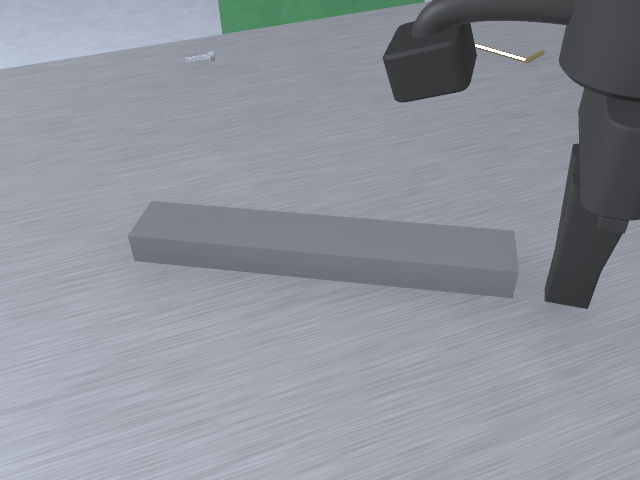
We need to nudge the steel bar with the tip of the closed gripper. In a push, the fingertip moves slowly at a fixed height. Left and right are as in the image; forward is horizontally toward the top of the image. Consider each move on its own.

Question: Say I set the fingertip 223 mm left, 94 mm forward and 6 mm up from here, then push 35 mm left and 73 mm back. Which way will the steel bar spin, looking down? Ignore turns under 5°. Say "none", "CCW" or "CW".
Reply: CCW

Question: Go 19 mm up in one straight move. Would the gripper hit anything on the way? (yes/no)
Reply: no

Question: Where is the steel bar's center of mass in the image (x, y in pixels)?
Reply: (319, 246)
